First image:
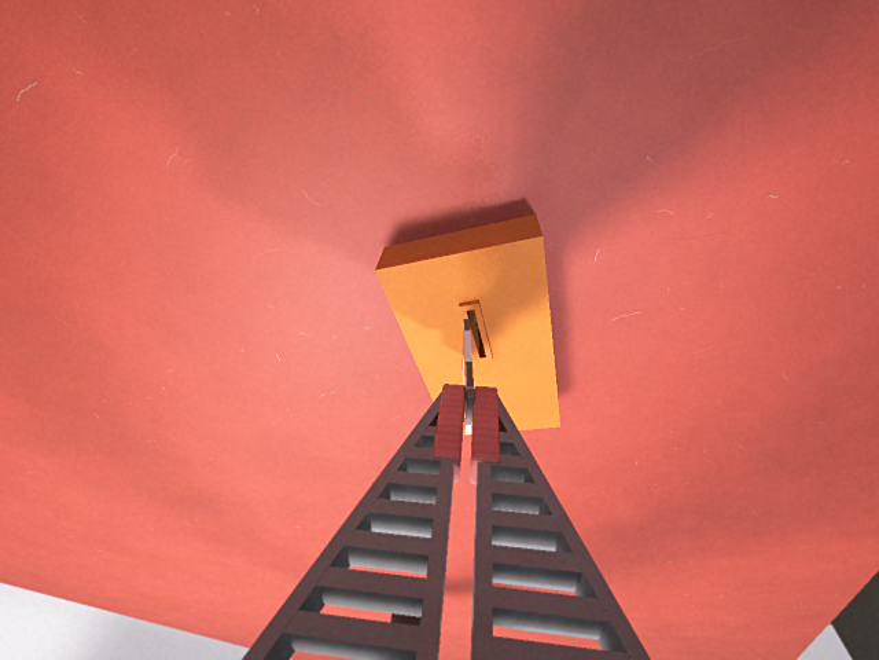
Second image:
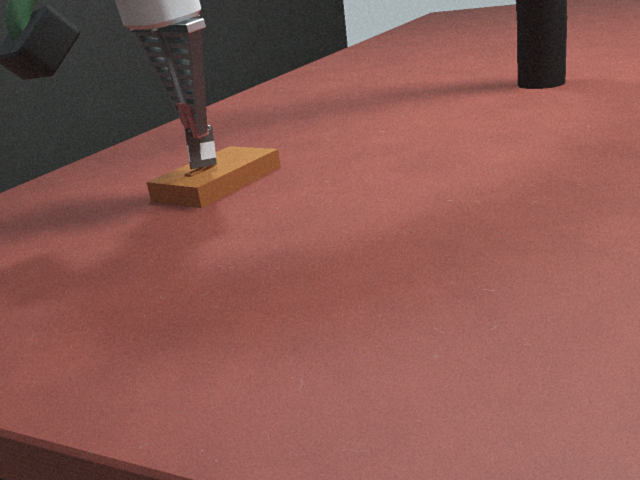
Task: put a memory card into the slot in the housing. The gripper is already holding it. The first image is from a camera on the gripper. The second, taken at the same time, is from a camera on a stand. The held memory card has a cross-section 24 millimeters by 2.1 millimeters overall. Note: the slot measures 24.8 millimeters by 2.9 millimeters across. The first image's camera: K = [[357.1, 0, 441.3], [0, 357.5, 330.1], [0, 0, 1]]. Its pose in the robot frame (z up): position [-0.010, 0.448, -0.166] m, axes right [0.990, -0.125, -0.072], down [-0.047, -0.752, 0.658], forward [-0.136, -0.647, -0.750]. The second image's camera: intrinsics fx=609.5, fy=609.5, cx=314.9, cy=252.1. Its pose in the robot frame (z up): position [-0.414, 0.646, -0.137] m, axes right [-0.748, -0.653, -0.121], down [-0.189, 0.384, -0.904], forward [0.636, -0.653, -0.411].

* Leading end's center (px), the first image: (465, 340)
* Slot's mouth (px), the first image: (476, 335)
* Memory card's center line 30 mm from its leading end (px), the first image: (469, 411)
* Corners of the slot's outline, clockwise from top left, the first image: (466, 310), (474, 309), (486, 357), (479, 358)
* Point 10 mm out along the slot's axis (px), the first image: (476, 354)
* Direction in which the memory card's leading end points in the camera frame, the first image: [0.01, -0.74, 0.67]
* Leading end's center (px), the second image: (203, 166)
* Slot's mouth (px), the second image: (199, 168)
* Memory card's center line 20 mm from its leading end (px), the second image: (200, 141)
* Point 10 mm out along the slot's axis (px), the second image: (197, 156)
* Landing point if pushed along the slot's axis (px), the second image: (204, 168)
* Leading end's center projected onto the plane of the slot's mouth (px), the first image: (465, 337)
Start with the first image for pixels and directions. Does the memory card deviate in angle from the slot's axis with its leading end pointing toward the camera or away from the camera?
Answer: Toward
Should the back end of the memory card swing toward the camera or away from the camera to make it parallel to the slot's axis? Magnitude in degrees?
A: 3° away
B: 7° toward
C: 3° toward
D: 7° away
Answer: B
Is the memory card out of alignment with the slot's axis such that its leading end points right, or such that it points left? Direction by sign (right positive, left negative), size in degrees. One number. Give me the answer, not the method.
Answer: -4
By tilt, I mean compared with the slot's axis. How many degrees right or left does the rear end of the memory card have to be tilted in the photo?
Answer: 4° left.
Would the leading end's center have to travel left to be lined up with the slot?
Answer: No
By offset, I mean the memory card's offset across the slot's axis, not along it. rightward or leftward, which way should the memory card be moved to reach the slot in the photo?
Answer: rightward
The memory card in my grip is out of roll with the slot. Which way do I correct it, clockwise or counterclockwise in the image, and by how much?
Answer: Counterclockwise, by 14°.
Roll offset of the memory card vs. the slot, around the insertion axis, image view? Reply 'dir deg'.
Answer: cw 14
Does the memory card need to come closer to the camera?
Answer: Yes.
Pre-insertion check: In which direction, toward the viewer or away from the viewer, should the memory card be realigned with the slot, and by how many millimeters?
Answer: Toward the viewer, 1.2 mm
